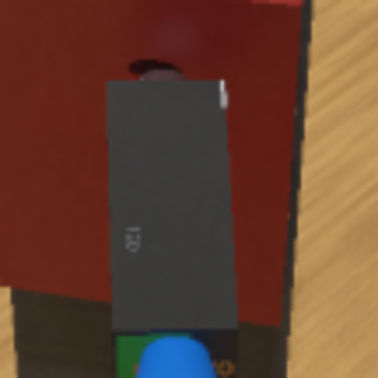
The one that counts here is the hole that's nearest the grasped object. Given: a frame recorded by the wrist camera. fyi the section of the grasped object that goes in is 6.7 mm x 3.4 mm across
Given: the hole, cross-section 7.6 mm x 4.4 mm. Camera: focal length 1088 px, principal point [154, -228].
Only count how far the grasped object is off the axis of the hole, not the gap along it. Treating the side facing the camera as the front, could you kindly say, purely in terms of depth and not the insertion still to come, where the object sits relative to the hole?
In front of it

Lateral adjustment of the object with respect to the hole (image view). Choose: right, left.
Left

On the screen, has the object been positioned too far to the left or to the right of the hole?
It has been positioned too far to the right.

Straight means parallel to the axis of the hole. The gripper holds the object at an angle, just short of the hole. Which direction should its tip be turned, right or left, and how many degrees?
Right, 10.4 degrees

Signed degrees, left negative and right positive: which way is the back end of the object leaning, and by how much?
+10.4°

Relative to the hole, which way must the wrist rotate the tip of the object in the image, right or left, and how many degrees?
Right, 10.4 degrees

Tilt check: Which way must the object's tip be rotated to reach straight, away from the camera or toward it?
The tip must be rotated 2.3° toward the camera.

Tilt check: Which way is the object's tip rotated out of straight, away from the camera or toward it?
The tip is rotated 2.3° away from the camera.
